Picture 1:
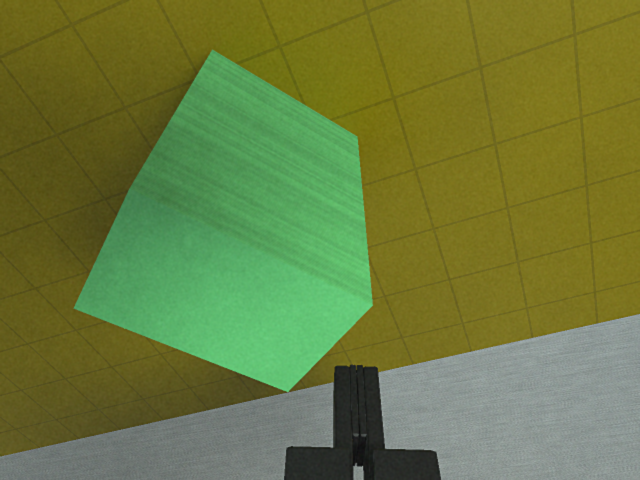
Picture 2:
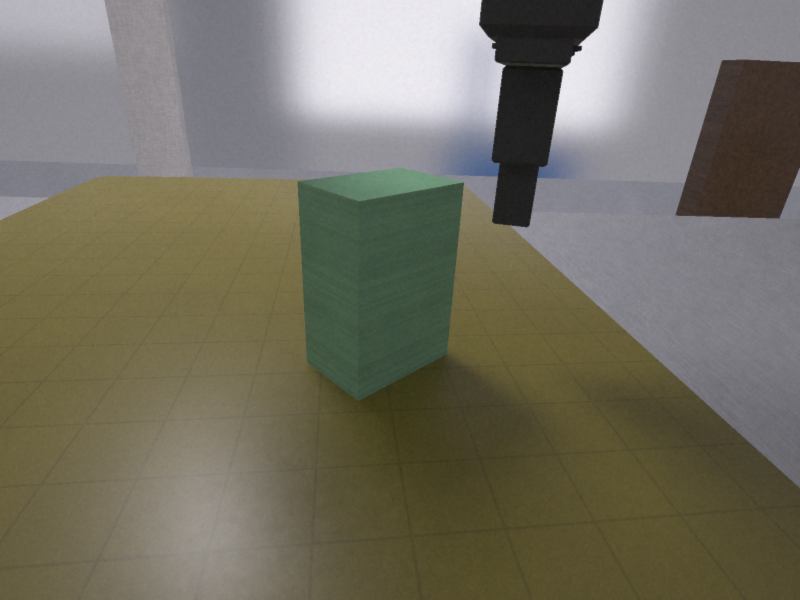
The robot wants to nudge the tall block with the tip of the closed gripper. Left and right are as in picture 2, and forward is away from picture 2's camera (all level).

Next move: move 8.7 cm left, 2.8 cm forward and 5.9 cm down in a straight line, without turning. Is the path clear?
No.
